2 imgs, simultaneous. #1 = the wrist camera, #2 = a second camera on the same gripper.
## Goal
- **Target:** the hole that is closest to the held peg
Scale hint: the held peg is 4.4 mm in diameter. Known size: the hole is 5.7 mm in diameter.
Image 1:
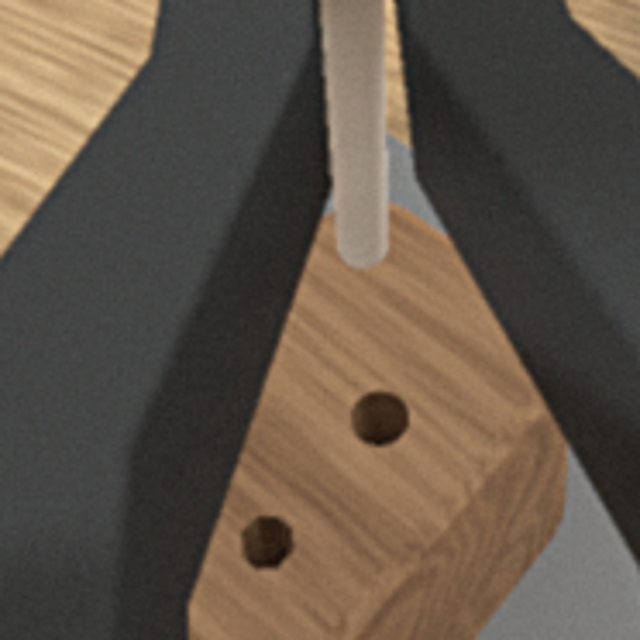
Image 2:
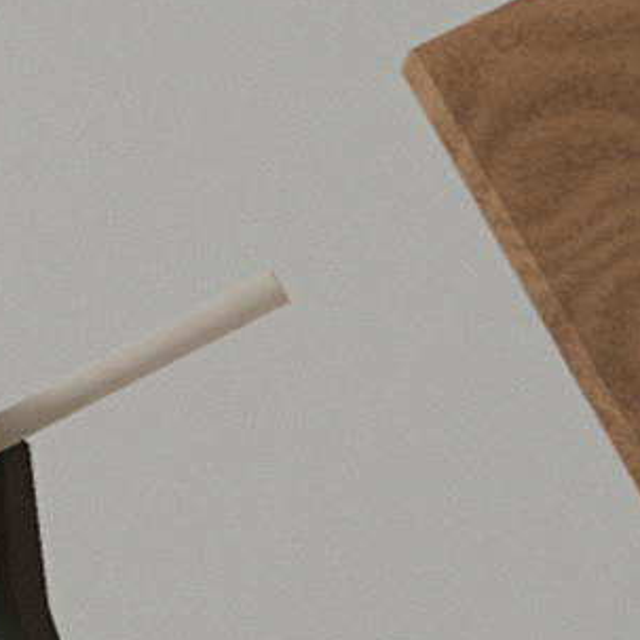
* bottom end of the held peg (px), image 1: (362, 244)
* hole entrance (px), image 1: (379, 418)
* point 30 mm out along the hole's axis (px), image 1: (358, 226)
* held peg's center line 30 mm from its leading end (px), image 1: (354, 50)
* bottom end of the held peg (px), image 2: (279, 285)
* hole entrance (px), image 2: (495, 236)
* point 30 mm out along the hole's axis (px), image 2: (225, 337)
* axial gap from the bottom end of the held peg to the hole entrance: 22.1 mm
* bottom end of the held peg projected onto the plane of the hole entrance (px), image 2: (478, 207)
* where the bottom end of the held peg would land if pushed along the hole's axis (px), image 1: (377, 380)
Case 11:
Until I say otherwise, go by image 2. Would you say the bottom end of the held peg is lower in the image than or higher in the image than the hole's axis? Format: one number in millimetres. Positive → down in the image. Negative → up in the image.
-3.2
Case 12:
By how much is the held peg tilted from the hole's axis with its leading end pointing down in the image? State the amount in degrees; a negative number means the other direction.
-6
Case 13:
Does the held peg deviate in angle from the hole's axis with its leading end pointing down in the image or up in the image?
up
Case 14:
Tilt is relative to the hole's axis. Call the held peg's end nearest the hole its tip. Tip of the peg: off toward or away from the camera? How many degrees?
Away, 7°
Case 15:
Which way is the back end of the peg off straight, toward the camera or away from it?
Toward the camera, by 7°.
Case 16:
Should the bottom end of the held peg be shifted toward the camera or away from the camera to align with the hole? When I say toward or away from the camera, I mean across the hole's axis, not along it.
toward
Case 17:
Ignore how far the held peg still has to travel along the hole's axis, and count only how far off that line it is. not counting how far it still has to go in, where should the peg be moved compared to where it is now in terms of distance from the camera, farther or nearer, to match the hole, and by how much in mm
nearer, 2.2 mm
